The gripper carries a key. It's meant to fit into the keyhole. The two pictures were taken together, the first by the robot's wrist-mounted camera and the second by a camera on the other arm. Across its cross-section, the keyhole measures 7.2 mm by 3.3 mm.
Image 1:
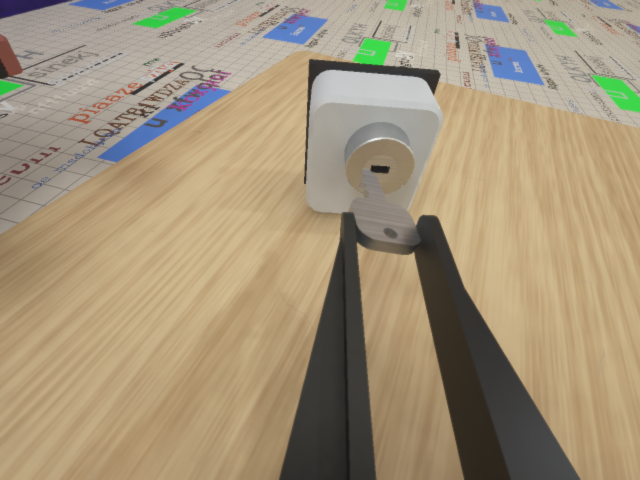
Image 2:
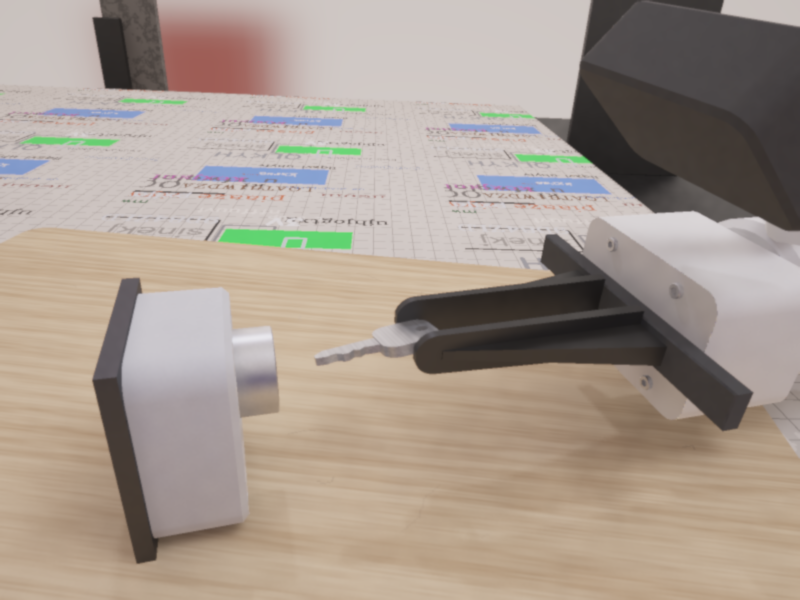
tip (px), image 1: x=364, y=171
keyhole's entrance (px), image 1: x=379, y=169
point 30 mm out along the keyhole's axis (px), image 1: x=390, y=225
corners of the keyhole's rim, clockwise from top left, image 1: x=371, y=165, x=390, y=166, x=388, y=173, x=369, y=172
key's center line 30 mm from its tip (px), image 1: x=384, y=228
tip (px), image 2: x=315, y=361
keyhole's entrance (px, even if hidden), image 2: x=274, y=368
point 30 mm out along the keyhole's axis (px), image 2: x=371, y=357
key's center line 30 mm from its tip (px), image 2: x=411, y=336
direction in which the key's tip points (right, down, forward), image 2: [-0.93, 0.22, -0.29]
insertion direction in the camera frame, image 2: [-0.96, 0.09, -0.26]
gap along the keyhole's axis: 11.2 mm
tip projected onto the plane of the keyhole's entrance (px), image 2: x=276, y=365
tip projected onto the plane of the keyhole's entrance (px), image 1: x=362, y=153
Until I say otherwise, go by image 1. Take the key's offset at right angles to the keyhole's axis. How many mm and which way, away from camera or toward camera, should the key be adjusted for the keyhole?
8.4 mm away from the camera.
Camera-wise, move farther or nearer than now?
Farther
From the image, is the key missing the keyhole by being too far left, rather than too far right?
Yes
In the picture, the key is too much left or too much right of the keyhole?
Too much left
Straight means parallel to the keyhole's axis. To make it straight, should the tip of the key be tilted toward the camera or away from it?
The tip should be tilted 4° toward the camera.
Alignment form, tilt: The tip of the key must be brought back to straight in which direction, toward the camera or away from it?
The tip must be brought back 4° toward the camera.
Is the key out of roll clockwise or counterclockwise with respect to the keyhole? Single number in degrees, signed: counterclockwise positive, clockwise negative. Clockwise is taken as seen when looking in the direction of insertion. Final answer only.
-12
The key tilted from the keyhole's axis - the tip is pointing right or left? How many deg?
left, 7 deg
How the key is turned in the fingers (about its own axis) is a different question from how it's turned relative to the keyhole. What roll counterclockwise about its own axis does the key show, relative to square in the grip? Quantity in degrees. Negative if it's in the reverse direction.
-14
